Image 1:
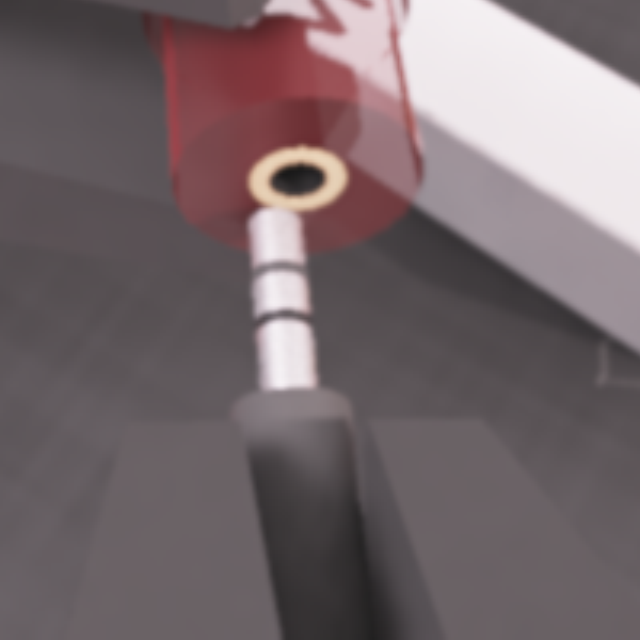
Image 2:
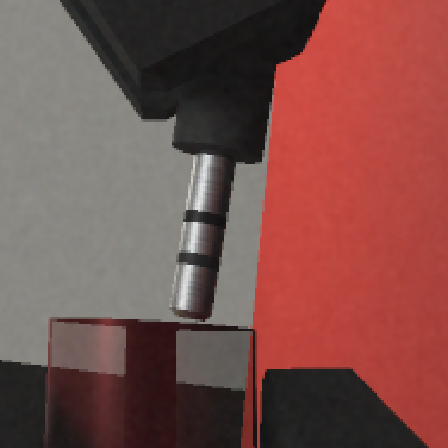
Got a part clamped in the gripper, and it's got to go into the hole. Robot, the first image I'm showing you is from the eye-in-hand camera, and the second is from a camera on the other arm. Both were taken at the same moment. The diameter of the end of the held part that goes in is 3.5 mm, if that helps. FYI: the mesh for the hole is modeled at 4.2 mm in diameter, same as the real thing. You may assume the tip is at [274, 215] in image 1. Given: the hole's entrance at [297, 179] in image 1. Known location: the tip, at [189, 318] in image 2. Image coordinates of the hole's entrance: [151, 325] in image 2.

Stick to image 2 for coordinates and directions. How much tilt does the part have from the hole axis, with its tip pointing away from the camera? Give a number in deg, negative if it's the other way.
0
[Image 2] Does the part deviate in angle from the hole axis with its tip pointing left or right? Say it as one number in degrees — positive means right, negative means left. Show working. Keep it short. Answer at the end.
Tip at [189, 318]
20 mm back along its center line: [227, 85]
If it were straight, that would be at [191, 82]
The difference has a component of 36.2 px right
At about 11.66 px/mm, that's 36.2 / 11.66 = 3.1 mm
Its rear end leans asin(3.1 / 20) = 9° that way, so its tip points left
So: -9
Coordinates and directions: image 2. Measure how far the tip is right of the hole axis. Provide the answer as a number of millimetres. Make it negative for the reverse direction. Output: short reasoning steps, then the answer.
Tip at [189, 318], hole at [151, 325]
Gap along the axis ≈ 0.7 mm
Pushed straight in, it lands at [189, 326]
Its miss has a component of 37.9 px right
Scale that way ≈ 12.13 px/mm
Offset = 37.9 / 12.13 = 3.1 mm
So: 3.1
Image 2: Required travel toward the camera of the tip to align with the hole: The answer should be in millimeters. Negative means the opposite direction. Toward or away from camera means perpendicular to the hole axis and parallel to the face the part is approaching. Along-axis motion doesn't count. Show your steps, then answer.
Image 2: tip at [189, 318], hole at [151, 325]
Image 1: tip at [274, 215], hole at [297, 179]
Let g be the gap along the axis, d the offset away from image 2's camera, and s the offset to the right in image 2
s ≈ 3.1 mm
In image 2 it looks 0.7 mm out along the axis: 1.0 g - 0.04 d = 0.7
In image 1 it looks -1.9 mm across the axis (right is positive): 0.99 d - 0.15 s = -1.9
Solving: g = 0.6 mm, d = -1.4 mm
So: -1.4
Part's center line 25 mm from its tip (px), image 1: [305, 586]
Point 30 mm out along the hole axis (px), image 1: [352, 607]
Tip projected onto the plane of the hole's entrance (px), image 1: [273, 207]
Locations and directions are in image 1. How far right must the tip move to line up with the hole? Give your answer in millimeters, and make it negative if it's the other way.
1.9
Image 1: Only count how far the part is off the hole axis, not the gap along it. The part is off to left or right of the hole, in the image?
Left
